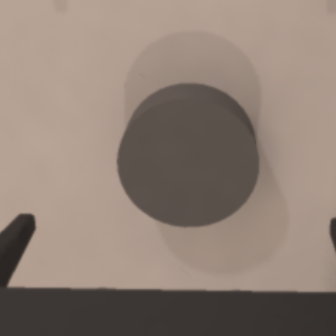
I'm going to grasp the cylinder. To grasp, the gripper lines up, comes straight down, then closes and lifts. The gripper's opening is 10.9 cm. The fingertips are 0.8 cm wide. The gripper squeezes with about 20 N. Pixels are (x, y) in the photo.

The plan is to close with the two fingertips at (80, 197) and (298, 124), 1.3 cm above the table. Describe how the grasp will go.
It's held firmly, and lifts cleanly.
